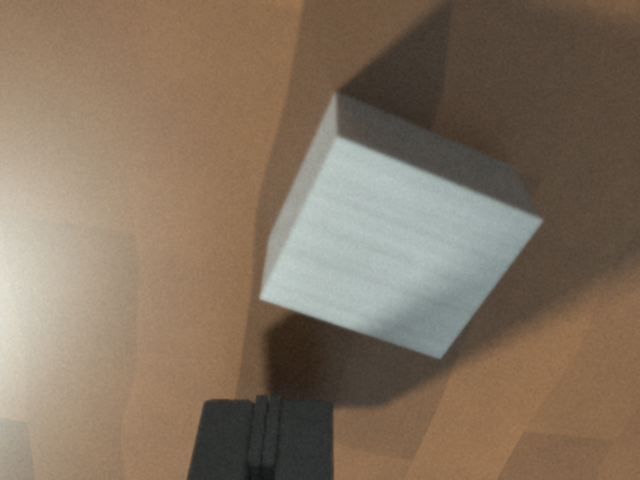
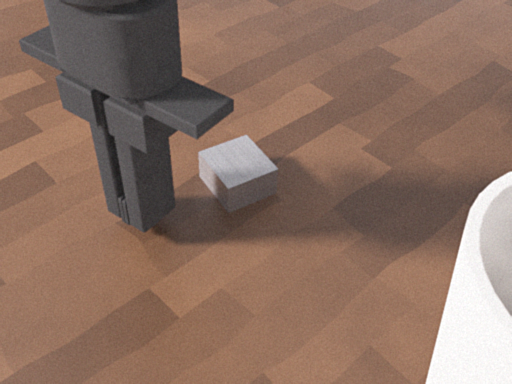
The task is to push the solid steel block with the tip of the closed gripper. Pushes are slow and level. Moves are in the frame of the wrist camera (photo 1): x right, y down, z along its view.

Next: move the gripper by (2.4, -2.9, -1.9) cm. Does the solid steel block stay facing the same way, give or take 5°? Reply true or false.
false
